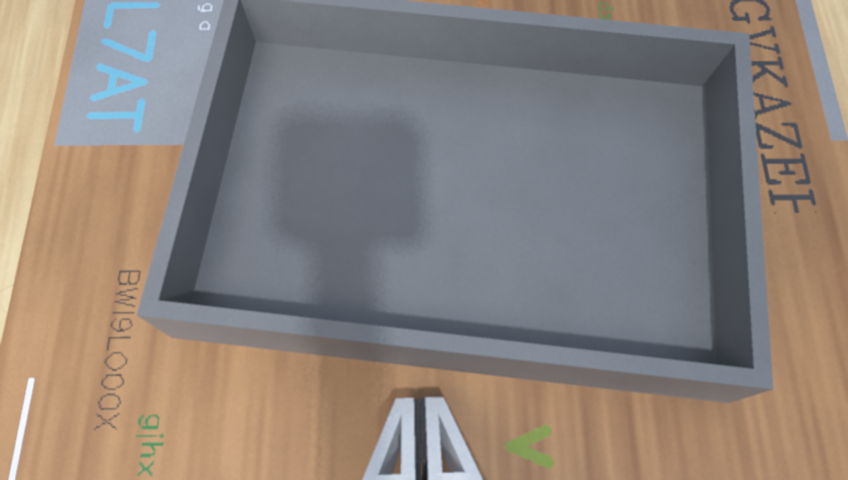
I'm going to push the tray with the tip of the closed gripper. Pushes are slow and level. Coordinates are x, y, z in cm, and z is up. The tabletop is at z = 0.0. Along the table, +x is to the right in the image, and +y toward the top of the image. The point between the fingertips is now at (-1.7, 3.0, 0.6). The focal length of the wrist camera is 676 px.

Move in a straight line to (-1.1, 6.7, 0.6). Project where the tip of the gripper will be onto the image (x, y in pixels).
(442, 263)

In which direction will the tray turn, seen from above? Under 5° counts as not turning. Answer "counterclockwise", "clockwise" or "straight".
straight
